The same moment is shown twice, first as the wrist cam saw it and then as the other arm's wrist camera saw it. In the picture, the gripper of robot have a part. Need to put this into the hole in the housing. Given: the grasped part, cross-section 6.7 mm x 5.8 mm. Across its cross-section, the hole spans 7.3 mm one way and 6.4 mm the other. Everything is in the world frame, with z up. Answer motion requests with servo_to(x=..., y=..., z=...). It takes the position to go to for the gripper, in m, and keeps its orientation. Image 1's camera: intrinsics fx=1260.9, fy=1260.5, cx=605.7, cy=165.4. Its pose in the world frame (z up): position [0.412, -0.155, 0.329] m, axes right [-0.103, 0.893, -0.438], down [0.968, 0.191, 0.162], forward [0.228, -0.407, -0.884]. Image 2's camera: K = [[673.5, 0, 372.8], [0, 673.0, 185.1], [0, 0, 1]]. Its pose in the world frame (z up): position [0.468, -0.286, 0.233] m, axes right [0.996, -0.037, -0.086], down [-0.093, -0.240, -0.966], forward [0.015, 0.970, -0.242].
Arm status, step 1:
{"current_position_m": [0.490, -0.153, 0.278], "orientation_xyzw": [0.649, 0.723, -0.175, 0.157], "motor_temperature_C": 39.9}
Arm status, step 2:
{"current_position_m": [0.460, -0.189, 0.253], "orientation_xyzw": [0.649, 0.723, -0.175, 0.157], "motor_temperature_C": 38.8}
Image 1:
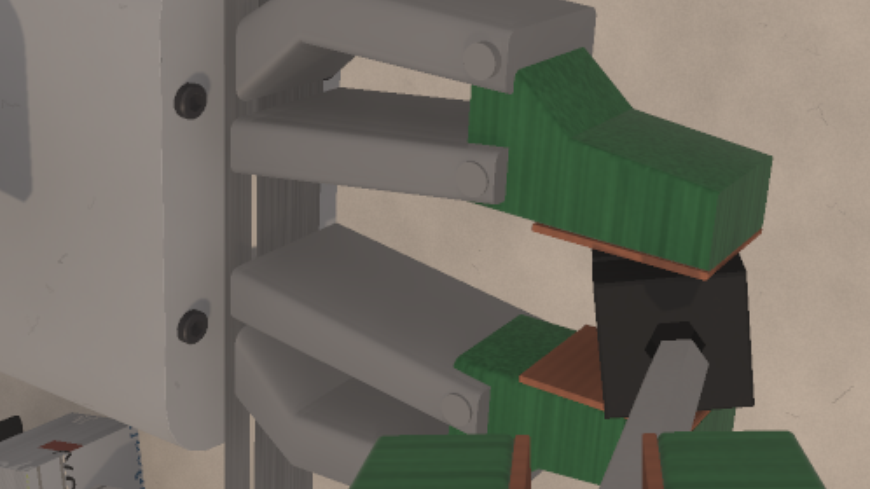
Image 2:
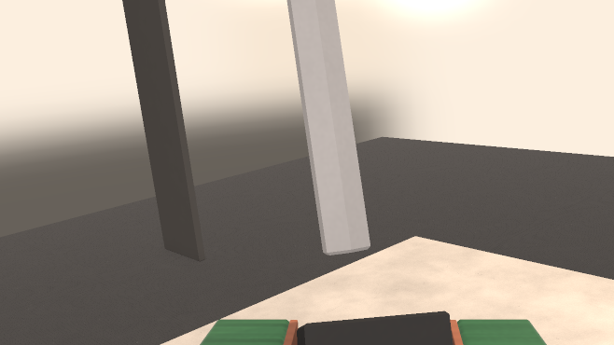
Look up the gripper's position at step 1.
[0.490, -0.153, 0.278]
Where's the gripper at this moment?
[0.460, -0.189, 0.253]
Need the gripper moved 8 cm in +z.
servo_to(x=0.460, y=-0.189, z=0.333)
